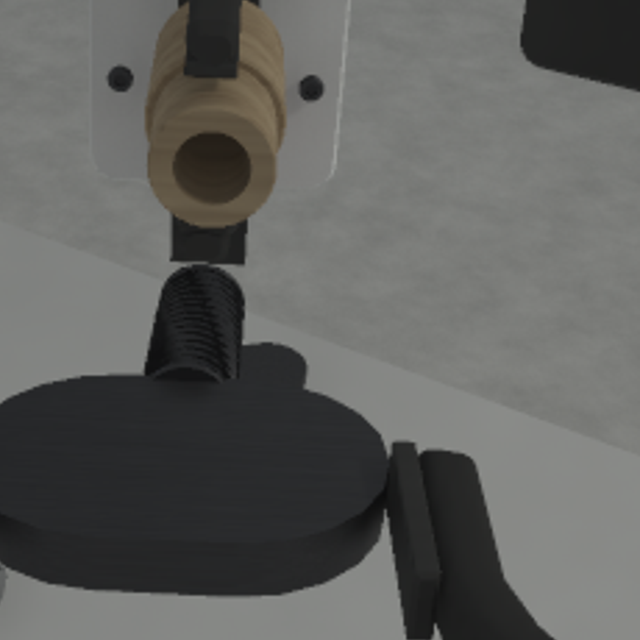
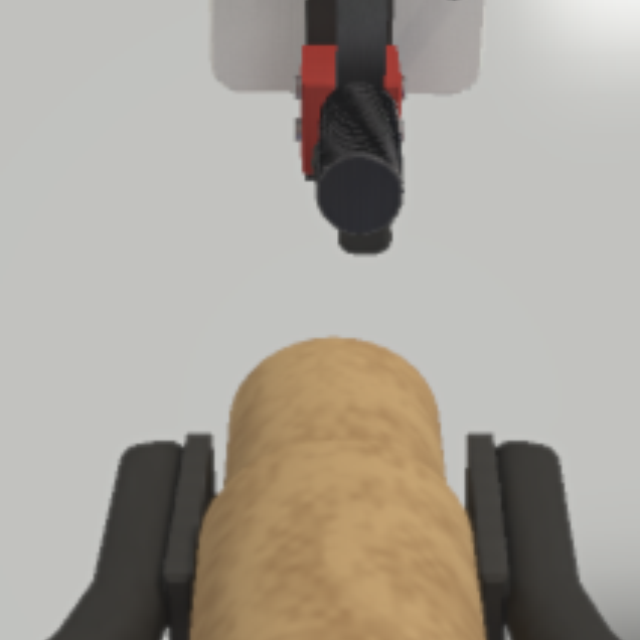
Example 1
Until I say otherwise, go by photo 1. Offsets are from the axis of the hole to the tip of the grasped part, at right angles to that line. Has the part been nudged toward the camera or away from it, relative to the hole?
Toward it
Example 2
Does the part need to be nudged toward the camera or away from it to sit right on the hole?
Away from it
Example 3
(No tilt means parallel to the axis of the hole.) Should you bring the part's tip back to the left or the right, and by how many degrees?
The left, 2°
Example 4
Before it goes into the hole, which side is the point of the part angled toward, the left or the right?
It's angled toward the right.
